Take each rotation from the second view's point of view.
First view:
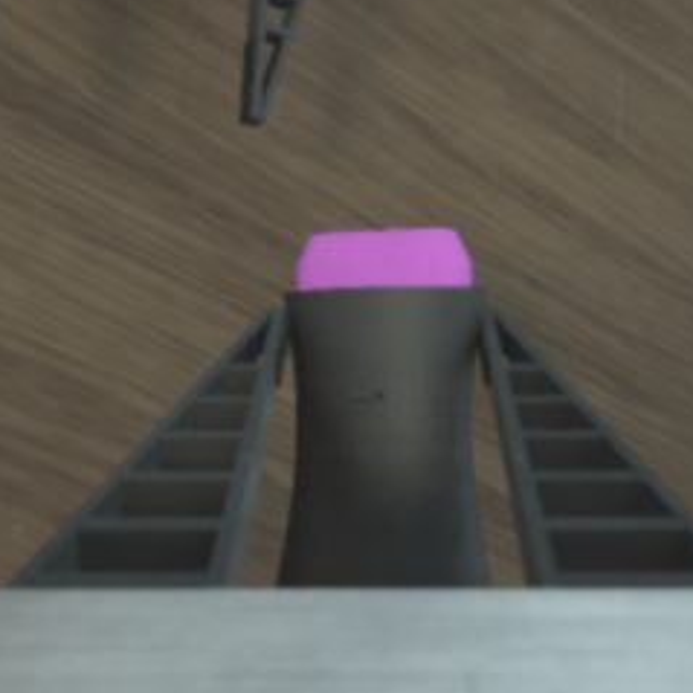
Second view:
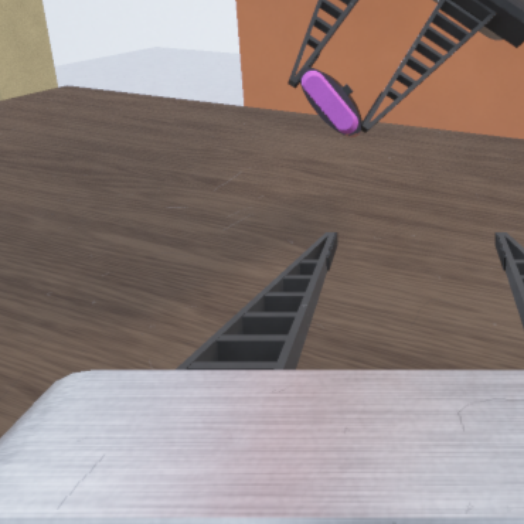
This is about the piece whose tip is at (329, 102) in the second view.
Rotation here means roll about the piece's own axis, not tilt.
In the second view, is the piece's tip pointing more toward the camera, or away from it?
toward
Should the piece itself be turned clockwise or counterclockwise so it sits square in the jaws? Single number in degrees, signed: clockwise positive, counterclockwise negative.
-17.9
